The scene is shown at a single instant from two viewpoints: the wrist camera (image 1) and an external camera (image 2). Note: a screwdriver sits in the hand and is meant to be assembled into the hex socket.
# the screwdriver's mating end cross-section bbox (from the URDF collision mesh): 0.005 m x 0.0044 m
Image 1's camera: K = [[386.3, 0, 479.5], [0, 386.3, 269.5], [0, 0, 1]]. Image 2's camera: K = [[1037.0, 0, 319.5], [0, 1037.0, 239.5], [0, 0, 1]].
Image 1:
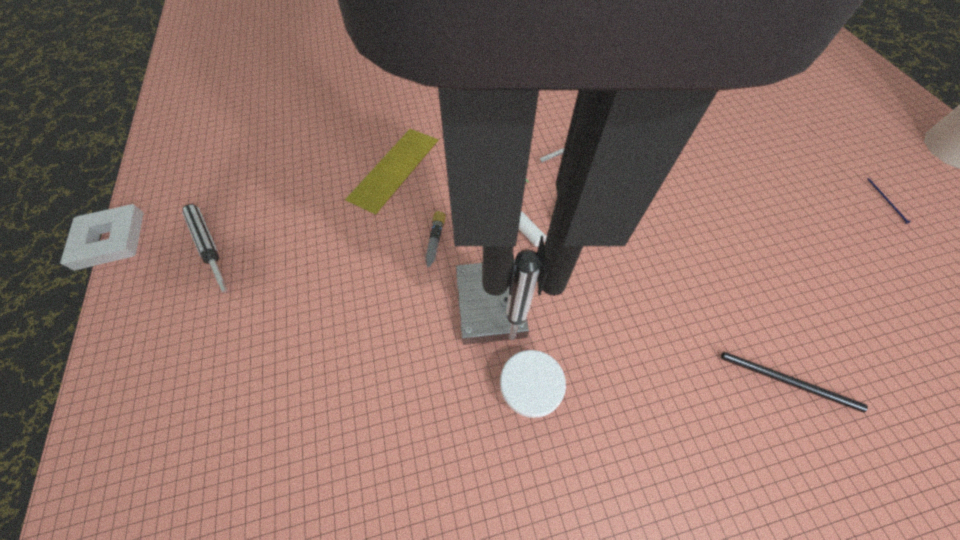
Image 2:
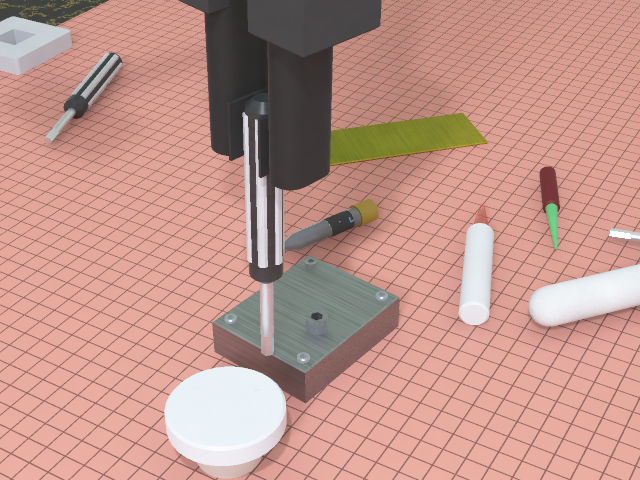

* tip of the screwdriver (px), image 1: [512, 337]
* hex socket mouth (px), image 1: [506, 299]
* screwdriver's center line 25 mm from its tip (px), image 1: [514, 324]
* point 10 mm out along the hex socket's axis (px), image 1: [506, 294]
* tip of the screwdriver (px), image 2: [267, 352]
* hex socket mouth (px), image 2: [316, 316]
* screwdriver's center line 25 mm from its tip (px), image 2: [266, 302]
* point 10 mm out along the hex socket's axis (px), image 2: [316, 296]
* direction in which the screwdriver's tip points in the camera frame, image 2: [-0.02, 0.82, 0.58]
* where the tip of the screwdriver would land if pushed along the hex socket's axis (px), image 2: [267, 352]
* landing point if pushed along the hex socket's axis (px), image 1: [511, 337]

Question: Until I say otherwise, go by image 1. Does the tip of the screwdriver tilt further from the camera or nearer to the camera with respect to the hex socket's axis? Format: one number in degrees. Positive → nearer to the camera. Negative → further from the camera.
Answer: 0

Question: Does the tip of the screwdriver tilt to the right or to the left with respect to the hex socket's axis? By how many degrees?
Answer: left, 2°

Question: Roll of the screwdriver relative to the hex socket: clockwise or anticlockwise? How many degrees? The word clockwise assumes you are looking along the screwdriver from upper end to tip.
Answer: clockwise, 6°

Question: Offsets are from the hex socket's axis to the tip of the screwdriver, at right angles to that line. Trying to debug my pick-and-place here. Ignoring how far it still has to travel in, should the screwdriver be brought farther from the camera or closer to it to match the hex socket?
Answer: Farther

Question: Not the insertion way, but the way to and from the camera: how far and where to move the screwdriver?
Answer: 29.1 mm farther from the camera

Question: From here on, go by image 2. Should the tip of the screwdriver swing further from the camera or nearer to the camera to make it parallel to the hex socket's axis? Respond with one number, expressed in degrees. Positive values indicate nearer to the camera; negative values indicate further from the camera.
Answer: 1

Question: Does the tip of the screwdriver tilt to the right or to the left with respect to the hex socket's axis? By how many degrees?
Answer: left, 1°
